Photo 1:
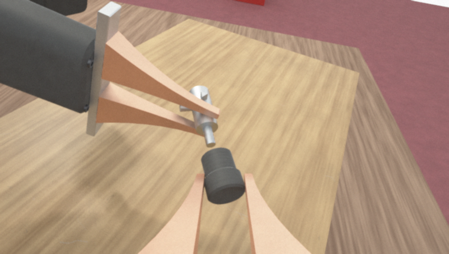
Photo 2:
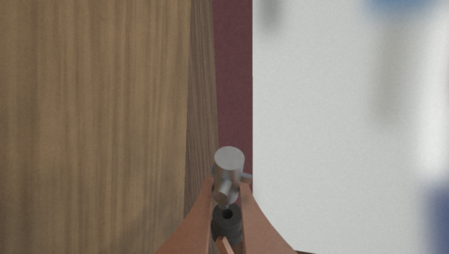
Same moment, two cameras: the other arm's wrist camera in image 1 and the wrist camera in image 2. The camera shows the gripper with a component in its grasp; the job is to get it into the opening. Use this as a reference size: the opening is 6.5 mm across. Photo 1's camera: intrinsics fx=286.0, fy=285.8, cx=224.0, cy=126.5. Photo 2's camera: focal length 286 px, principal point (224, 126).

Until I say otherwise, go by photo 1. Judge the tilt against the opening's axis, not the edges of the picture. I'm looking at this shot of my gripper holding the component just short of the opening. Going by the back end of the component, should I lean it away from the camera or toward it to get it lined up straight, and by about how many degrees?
Away from the camera, 3°
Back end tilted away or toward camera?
toward
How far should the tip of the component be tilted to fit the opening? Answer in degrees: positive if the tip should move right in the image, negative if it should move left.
+2°
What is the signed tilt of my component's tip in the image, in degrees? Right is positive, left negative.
-2°
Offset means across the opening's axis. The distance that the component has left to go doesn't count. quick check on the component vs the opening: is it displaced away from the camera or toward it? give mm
away from the camera, 2.0 mm
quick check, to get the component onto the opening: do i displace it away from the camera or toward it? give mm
toward the camera, 2.0 mm
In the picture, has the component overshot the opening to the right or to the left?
It has overshot to the left.
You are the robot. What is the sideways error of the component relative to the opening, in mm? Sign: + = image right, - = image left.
-1.0 mm
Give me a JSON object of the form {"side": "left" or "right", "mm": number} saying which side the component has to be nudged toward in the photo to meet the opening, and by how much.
{"side": "right", "mm": 1.0}
